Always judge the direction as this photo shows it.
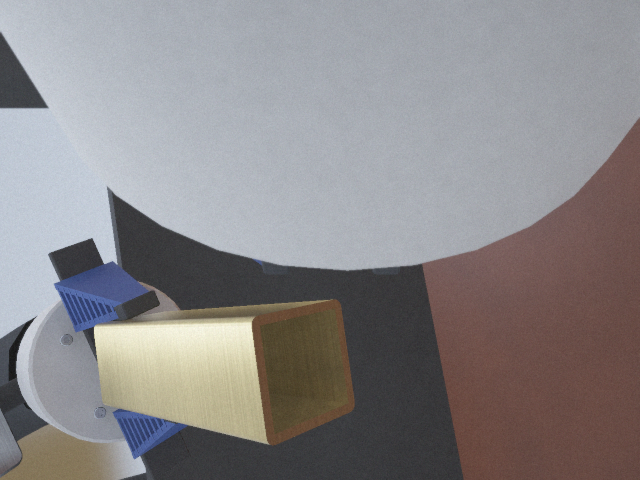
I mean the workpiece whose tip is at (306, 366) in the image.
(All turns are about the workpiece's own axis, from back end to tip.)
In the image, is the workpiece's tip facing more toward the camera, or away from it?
Toward

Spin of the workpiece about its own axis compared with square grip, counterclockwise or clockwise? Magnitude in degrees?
Clockwise, 15°
